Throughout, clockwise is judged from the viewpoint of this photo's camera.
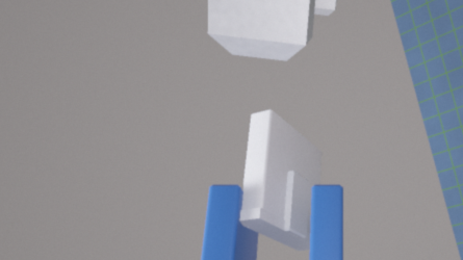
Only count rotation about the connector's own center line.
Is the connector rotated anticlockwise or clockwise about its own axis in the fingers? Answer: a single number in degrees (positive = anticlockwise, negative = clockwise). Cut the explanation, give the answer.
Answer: 26
